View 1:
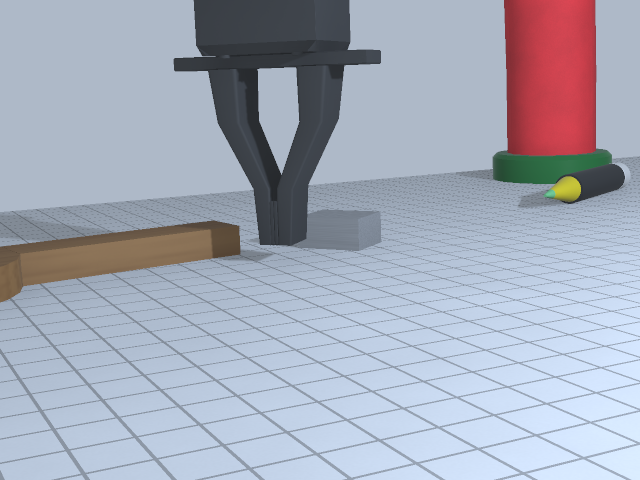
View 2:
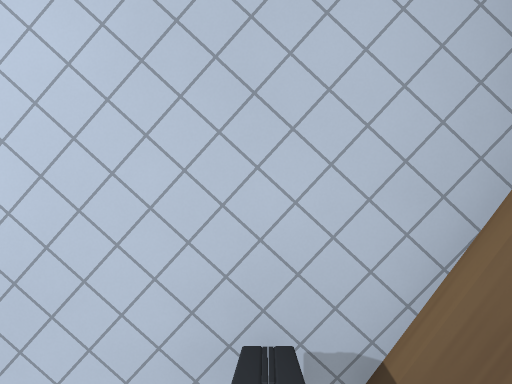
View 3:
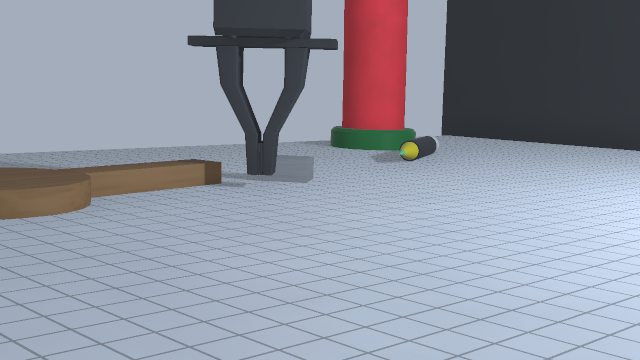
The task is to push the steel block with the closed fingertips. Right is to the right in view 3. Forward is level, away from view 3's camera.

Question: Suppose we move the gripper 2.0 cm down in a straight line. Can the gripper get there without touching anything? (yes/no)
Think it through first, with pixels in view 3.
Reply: Path of the gripper's tip: (261, 173) to (260, 204)
Height above the table: 0.9 cm to -1.1 cm
After 1.0 cm, a finger hits the table at (257, 189).
Answer: no
